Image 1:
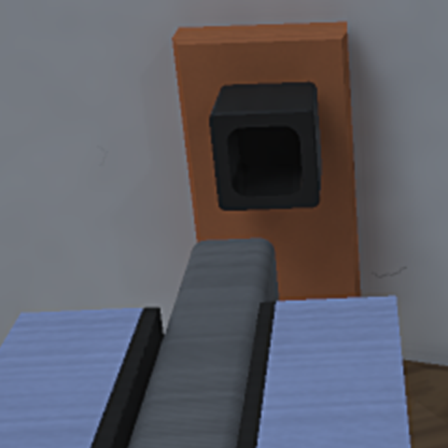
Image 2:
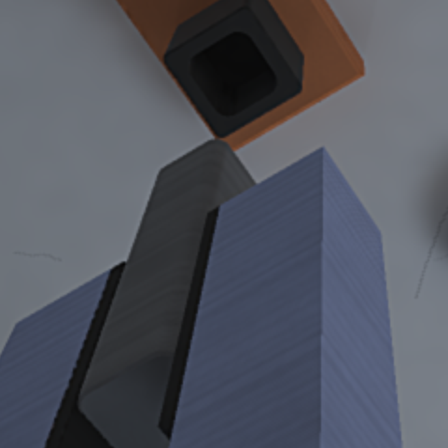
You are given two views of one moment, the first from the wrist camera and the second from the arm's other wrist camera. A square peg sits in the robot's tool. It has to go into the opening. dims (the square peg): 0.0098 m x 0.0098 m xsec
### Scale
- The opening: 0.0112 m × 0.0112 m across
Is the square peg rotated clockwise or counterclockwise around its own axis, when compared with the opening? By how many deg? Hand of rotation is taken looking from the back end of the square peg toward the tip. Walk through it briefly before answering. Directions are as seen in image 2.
Across its tip, its midline runs from (186, 152) to (233, 217)
Matched to the opening, that would run from (186, 152) to (233, 217)
So it's rolled about 0°
Answer: 0 deg
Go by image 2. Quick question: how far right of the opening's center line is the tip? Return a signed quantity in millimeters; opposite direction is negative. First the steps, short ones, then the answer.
Tip at (210, 185), opening at (233, 74)
Gap along the axis ≈ 43.6 mm
Pushed straight in, it lands at (236, 73)
Its miss has a component of 3.5 px right
Scale that way ≈ 6.59 px/mm
Offset = 3.5 / 6.59 = 0.5 mm
Answer: +0.5
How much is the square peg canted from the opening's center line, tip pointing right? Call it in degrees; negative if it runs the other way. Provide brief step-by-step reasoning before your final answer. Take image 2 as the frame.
Tip at (210, 185)
30 mm back along its center line: (180, 310)
If it were straight, that would be at (180, 310)
The difference has a component of 0.0 px left
At about 10.72 px/mm, that's 0.0 / 10.72 = 0.0 mm
Its back end leans asin(0.0 / 30) = 0° that way
Answer: 0
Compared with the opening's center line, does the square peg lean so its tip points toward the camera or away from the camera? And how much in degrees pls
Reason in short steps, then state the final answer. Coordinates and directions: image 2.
If it were straight, the square peg would be seen about 24° from end-on
It's seen about 24° from end-on
Its back end leans 24 - 24 = 0°
Answer: 0 deg
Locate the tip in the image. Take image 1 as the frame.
(236, 276)
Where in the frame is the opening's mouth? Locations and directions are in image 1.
(265, 161)
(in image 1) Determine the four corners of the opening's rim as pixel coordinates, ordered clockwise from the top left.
(225, 128), (298, 125), (303, 194), (232, 197)
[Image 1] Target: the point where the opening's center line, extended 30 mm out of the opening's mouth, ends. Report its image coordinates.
(250, 234)
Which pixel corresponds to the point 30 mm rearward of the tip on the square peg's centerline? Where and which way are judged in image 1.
(207, 405)
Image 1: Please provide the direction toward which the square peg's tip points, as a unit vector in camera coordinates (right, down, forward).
[-0.06, -0.45, 0.89]
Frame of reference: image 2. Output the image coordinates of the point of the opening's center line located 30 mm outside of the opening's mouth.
(215, 145)
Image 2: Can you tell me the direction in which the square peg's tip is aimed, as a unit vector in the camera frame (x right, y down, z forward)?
[-0.06, -0.45, 0.89]
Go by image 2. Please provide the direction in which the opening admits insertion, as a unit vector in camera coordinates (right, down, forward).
[-0.06, -0.45, 0.89]
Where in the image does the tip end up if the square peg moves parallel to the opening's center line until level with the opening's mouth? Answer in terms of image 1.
(261, 160)
